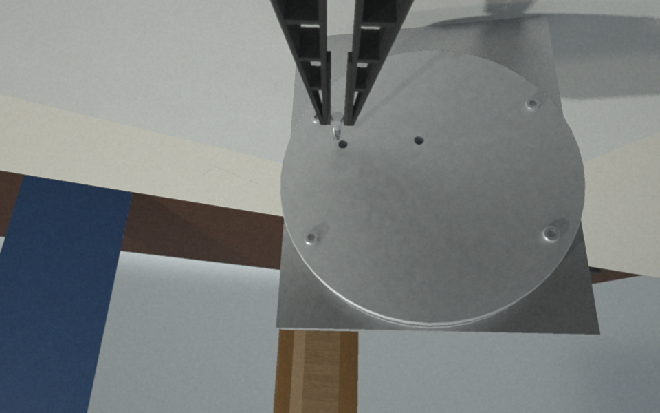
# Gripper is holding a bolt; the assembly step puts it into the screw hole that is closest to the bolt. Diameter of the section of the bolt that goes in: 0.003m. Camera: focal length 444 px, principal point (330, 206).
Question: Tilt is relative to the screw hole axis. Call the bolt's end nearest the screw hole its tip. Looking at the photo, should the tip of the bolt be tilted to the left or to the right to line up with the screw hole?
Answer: To the right.
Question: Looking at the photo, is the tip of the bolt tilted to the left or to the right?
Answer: To the left.
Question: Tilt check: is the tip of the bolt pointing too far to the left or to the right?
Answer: left
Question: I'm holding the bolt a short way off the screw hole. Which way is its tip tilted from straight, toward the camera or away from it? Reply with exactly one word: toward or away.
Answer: away
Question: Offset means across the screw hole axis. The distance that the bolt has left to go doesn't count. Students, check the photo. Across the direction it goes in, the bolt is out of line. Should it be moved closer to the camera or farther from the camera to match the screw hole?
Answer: Closer
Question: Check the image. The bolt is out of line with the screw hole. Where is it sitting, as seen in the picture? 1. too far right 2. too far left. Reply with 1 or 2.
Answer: 2
